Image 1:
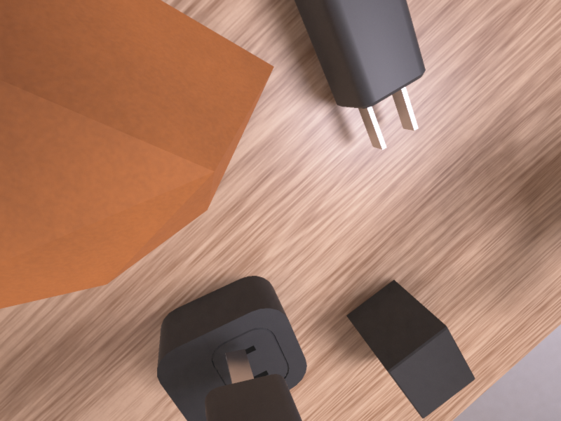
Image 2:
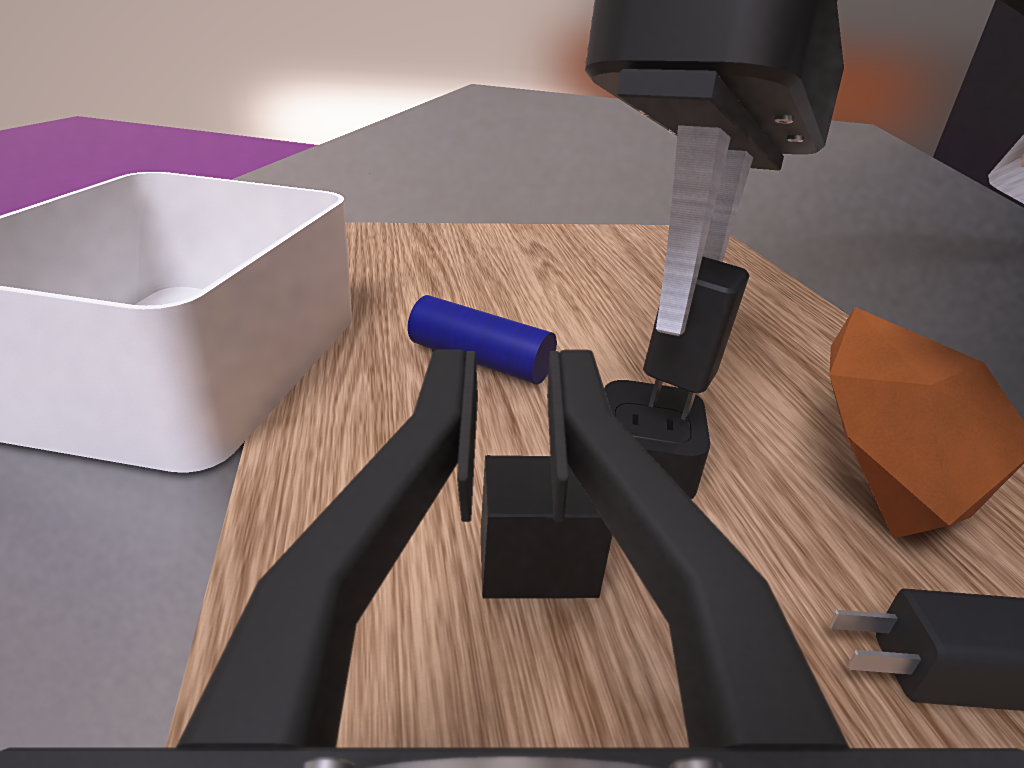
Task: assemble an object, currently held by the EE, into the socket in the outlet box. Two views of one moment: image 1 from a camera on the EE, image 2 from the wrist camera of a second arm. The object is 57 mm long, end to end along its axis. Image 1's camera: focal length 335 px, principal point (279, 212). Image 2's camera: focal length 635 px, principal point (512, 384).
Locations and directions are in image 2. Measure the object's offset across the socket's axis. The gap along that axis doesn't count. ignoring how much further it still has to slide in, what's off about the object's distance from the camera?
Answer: it's too far
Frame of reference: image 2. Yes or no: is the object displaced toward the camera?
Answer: No
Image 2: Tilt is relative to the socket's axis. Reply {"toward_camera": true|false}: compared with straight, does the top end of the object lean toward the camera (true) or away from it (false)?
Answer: {"toward_camera": true}
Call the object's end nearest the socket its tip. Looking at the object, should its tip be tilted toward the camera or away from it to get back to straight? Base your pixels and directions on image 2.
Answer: toward
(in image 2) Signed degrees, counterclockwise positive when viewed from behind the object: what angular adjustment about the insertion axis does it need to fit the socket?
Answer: +20
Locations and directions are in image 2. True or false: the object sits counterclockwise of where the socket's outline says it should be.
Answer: False.
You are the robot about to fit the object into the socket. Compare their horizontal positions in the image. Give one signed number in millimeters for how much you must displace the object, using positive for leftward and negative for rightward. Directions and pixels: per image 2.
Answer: +5 mm
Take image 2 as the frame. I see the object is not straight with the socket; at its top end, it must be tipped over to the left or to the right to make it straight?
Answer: It must be tipped to the left.
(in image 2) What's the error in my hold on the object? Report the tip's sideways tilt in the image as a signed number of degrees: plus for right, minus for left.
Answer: -2°
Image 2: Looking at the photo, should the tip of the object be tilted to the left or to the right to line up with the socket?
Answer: To the right.
